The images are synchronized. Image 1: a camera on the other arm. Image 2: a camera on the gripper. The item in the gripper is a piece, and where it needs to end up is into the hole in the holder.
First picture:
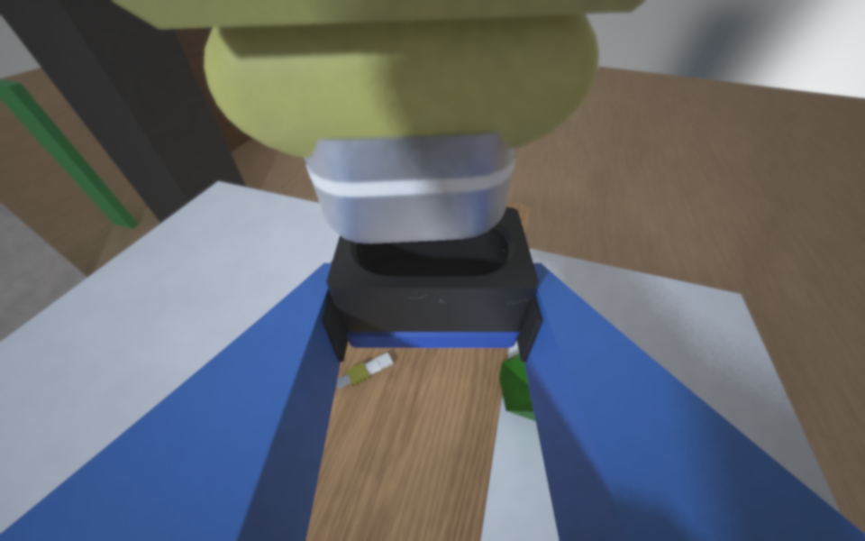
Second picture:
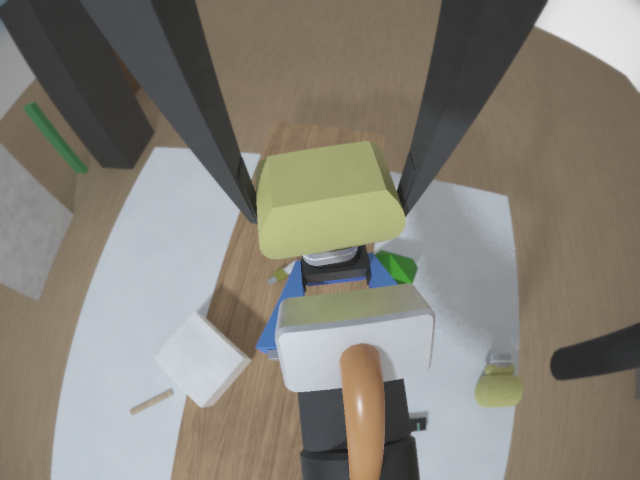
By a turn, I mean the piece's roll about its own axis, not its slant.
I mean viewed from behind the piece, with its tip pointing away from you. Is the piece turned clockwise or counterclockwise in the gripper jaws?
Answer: Counterclockwise
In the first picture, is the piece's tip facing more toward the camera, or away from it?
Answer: Away
